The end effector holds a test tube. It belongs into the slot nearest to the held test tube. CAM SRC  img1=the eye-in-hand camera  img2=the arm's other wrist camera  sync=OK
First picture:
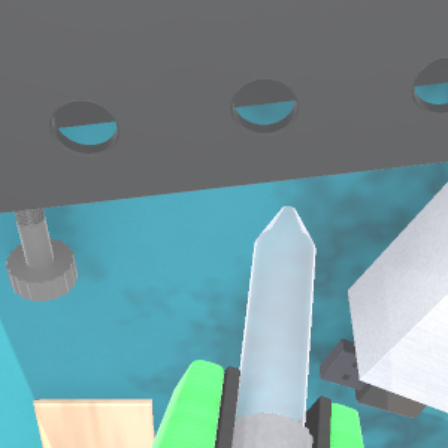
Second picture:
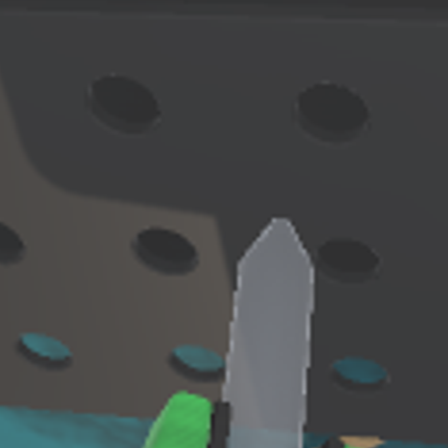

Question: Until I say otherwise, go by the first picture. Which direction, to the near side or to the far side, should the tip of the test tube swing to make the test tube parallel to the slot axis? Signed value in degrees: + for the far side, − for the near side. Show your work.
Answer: Tip at (288, 211)
30 mm back along its center line: (274, 369)
If it were straight, that would be at (300, 362)
The difference has a component of 6.0 px to the far side
At about 4.93 px/mm, that's 6.0 / 4.93 = 1.2 mm
Its back end leans asin(1.2 / 30) = 2° that way, so its tip points to the near side
Answer: 2

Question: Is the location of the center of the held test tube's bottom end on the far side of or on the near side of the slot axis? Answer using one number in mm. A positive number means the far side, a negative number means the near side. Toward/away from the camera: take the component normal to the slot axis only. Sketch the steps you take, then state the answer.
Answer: The first picture: tip at (288, 211), slot at (264, 108)
The second picture: tip at (281, 223), slot at (330, 116)
Let g be the gap along the axis, d the offset away from the first picture's camera, and s the offset to the right in the first picture
s ≈ 2.5 mm
In the first picture it looks 15.2 mm out along the axis: 0.57 g + 0.82 d - 0.01 s = 15.2
In the second picture it looks 14.1 mm out along the axis: 0.67 g - 0.73 d + 0.15 s = 14.1
Solving: g = 23.2 mm, d = 2.5 mm
Answer: 2.5

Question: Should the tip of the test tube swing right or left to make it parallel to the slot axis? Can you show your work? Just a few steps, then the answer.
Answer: Tip at (288, 211)
30 mm back along its center line: (274, 369)
If it were straight, that would be at (300, 362)
The difference has a component of 27.2 px left
At about 7.65 px/mm, that's 27.2 / 7.65 = 3.6 mm
Its back end leans asin(3.6 / 30) = 7° that way, so its tip points right
Answer: left
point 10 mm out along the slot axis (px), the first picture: (267, 145)
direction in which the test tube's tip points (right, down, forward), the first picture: [0.05, -0.79, 0.62]
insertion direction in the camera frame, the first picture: [-0.07, -0.76, 0.65]
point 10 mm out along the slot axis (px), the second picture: (319, 166)
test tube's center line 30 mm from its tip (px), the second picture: (262, 416)
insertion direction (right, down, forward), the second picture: [0.16, -0.80, 0.57]
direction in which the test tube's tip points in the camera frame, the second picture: [0.05, -0.79, 0.62]
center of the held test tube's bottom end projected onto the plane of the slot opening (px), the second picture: (312, 100)
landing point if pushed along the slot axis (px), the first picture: (280, 119)
